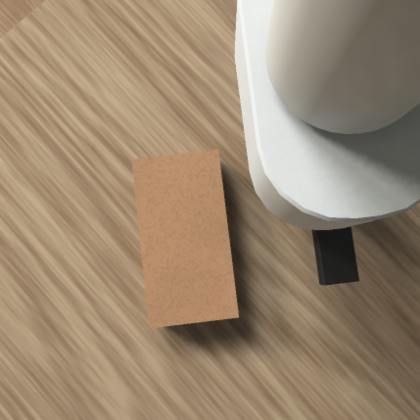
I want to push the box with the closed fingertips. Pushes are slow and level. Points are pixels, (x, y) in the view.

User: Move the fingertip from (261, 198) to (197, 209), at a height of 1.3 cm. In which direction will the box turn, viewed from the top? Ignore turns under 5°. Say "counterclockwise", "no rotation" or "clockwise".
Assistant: counterclockwise
